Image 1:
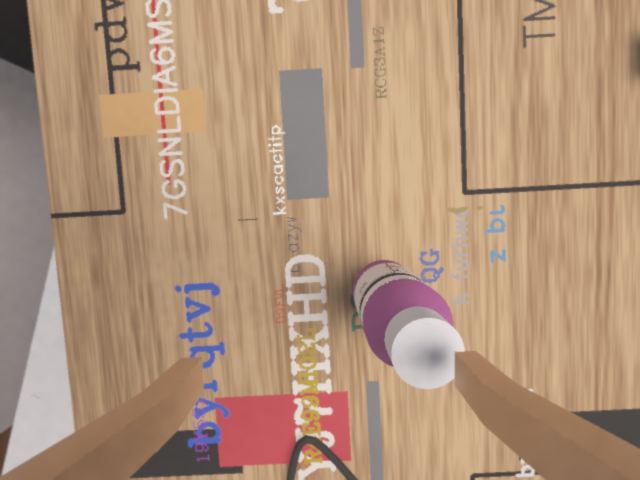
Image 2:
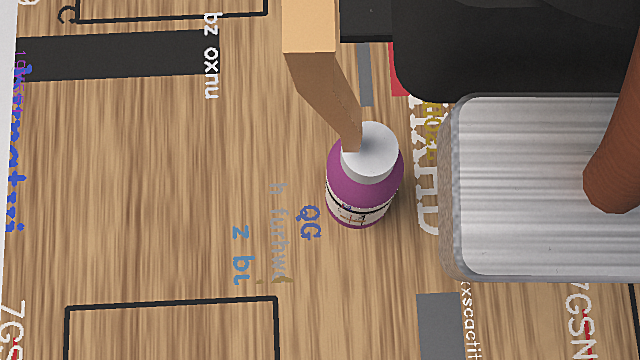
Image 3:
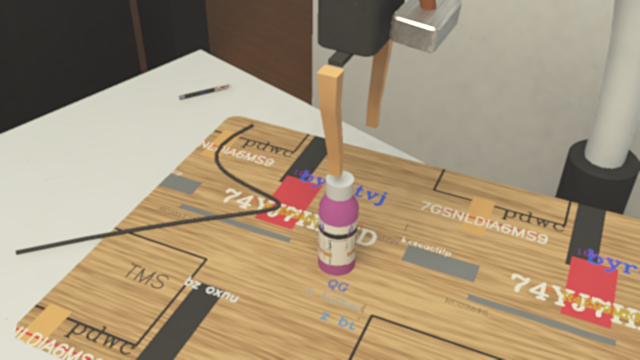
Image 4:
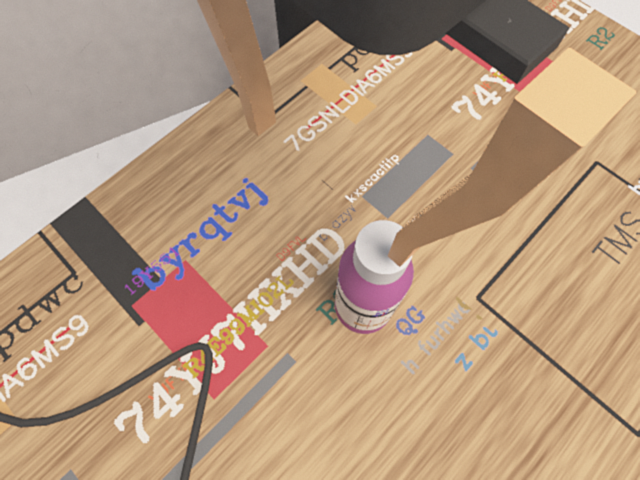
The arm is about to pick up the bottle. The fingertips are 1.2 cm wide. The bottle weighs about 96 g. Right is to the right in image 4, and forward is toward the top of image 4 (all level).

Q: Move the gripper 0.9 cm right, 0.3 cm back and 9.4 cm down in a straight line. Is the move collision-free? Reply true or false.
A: false
